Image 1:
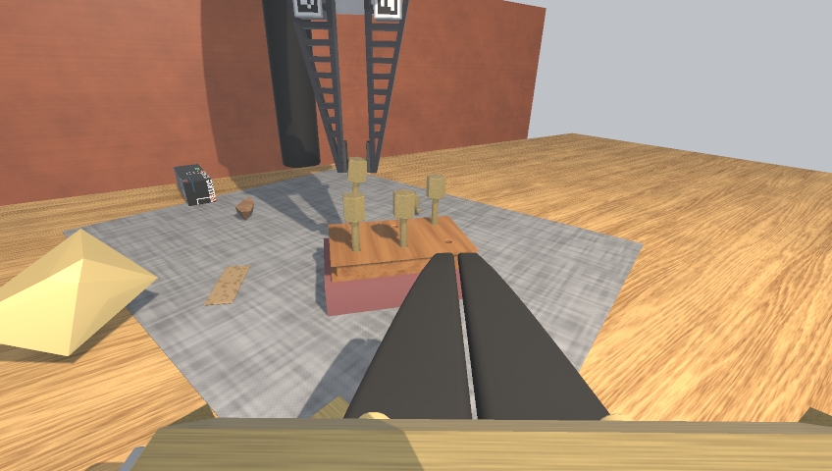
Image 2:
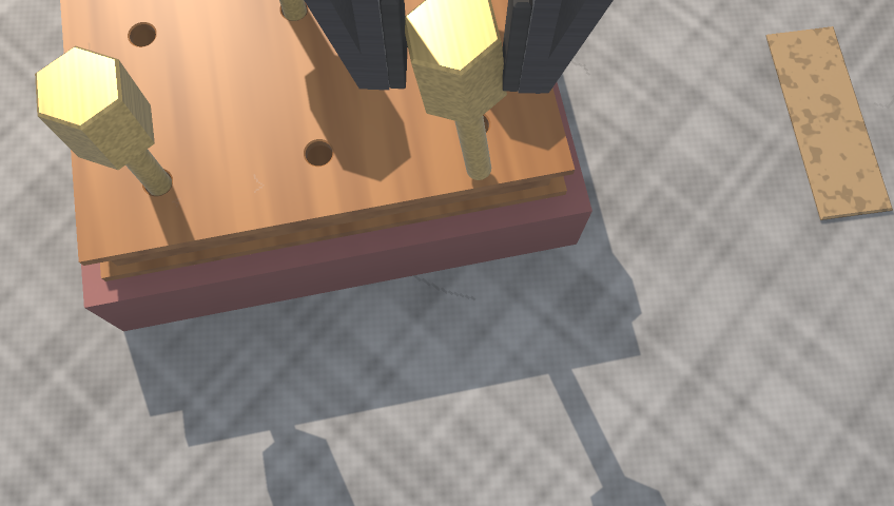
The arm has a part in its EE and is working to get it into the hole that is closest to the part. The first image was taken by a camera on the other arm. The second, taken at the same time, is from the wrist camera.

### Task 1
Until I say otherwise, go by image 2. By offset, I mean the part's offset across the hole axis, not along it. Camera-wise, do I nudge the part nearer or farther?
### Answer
farther
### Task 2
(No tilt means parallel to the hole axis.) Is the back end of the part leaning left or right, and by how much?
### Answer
Left, 7°
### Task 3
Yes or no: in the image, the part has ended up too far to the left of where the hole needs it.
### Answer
No
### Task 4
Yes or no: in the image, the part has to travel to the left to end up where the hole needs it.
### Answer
Yes
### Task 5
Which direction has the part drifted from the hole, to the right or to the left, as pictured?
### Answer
It has drifted to the right.
